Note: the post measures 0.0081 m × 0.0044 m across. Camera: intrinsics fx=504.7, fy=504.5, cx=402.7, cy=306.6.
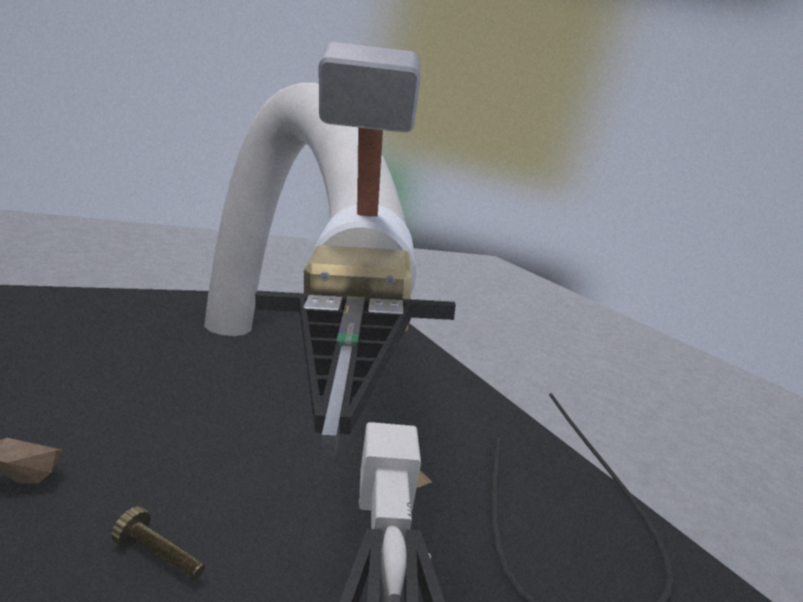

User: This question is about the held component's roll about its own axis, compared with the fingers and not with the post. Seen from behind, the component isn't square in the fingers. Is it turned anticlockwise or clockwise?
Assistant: clockwise
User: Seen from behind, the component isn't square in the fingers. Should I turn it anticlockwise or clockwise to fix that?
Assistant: anticlockwise
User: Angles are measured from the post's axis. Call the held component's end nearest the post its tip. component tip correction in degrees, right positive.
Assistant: 2
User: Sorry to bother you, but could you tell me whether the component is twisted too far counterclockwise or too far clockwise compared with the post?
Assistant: Clockwise
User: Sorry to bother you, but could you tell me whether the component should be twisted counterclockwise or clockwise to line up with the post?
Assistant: Counterclockwise
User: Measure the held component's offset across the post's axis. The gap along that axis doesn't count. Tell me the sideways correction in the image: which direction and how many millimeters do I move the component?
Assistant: Left, 18.7 mm
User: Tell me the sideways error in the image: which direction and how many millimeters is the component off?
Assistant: Right, 18.7 mm
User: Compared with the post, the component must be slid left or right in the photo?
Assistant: Left
